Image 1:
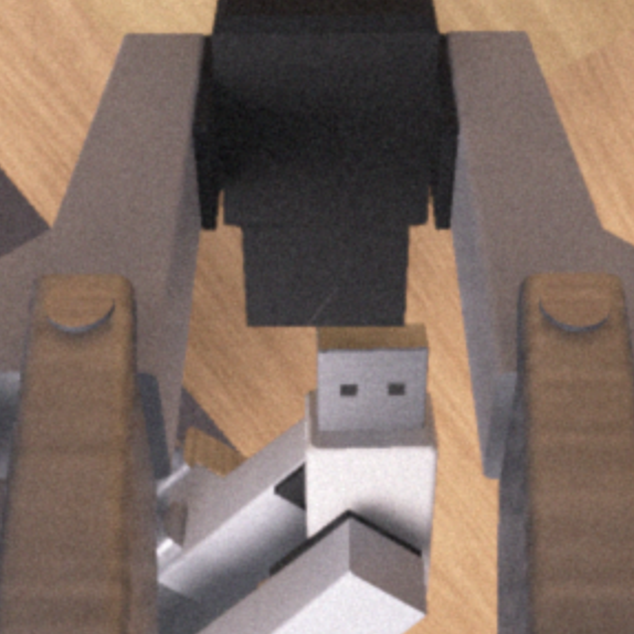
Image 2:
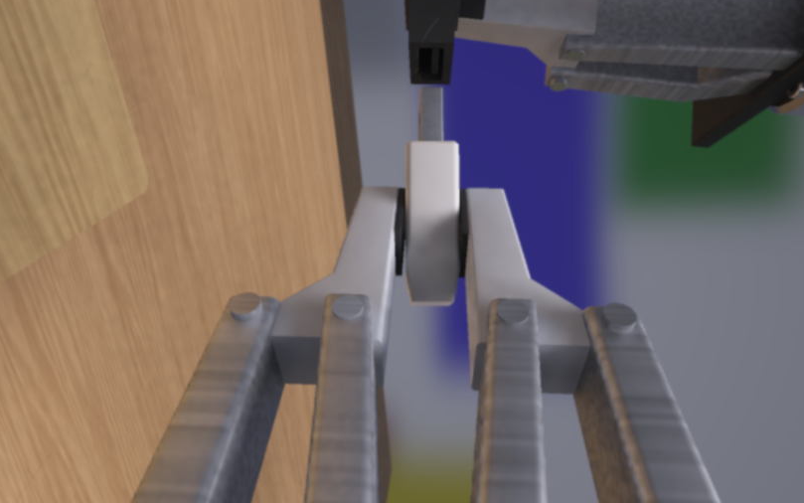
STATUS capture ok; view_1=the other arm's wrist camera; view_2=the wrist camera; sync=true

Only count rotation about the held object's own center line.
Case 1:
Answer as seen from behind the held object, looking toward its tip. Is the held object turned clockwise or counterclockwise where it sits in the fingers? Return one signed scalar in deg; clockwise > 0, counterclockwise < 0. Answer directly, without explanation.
2
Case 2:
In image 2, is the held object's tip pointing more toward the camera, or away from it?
away
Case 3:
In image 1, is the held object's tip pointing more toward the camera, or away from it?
toward
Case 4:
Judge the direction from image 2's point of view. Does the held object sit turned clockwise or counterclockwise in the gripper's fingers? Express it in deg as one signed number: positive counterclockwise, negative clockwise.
-2
